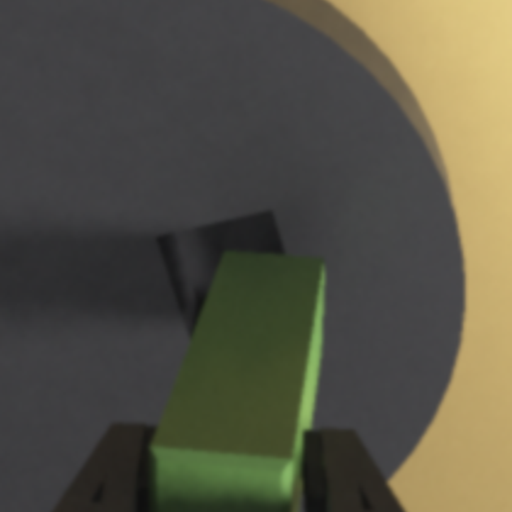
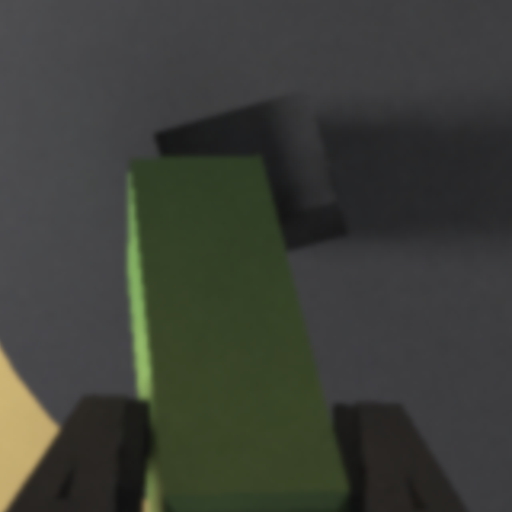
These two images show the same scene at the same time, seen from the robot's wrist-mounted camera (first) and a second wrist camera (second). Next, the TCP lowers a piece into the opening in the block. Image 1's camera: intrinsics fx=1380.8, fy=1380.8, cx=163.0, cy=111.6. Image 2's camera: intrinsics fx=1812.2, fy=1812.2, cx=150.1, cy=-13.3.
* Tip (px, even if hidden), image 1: [273, 299]
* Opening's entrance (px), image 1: [230, 276]
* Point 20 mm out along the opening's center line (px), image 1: [220, 341]
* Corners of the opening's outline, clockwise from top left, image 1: [155, 236], [272, 209], [304, 315], [189, 340]
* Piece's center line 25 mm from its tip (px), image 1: [256, 366]
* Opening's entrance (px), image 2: [251, 184]
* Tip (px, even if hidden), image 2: [193, 212]
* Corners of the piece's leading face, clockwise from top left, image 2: [137, 162], [251, 160], [248, 262], [136, 264]
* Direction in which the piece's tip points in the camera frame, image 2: [-0.05, -0.33, 0.94]
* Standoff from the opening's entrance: 8.1 mm
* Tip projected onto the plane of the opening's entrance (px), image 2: [191, 190]
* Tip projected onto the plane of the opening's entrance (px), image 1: [275, 274]
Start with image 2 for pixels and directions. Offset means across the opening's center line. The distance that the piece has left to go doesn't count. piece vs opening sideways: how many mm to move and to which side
7.0 mm, right
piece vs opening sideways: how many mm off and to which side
7.0 mm, left
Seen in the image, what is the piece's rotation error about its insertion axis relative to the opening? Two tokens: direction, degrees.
clockwise 16.7
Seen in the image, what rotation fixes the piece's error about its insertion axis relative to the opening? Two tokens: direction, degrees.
anticlockwise 16.7
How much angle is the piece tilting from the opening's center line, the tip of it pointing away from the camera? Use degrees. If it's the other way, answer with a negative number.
-7.6
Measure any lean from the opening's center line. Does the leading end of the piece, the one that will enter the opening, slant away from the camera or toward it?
toward
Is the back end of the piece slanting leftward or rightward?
It slants rightward.
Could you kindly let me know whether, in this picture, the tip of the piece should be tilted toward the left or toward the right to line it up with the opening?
The tip should be tilted toward the right.
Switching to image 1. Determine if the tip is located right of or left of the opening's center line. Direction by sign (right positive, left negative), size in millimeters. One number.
6.9
